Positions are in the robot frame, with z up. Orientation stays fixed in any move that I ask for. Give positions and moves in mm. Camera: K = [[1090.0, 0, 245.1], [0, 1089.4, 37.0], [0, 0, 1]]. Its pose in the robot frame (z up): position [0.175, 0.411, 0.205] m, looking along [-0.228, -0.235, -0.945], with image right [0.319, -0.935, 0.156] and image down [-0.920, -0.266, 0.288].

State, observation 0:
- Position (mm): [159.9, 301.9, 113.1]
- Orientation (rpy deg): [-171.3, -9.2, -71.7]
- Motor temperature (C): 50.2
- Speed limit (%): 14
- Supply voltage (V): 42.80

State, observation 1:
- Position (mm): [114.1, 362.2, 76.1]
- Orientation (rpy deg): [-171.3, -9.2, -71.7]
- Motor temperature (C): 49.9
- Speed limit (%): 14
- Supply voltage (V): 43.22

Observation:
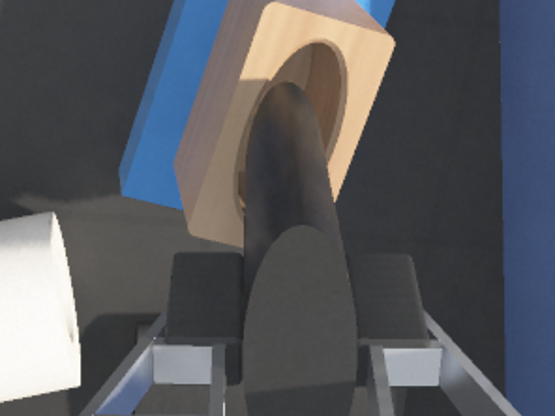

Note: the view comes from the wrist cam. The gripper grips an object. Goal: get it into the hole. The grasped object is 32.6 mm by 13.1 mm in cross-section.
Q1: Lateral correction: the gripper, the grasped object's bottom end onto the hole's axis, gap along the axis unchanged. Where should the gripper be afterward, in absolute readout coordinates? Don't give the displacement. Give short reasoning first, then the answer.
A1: Now at [114.1, 362.2, 76.1]
Move by [5.7, 0.3, 0.0]
x: 114.1 + 5.7 = 119.8
y: 362.2 + 0.3 = 362.5
z: 76.1 + 0.0 = 76.1
So: [119.8, 362.5, 76.1]

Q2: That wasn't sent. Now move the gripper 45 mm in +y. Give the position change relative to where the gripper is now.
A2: [0.0, 45.0, 0.0]
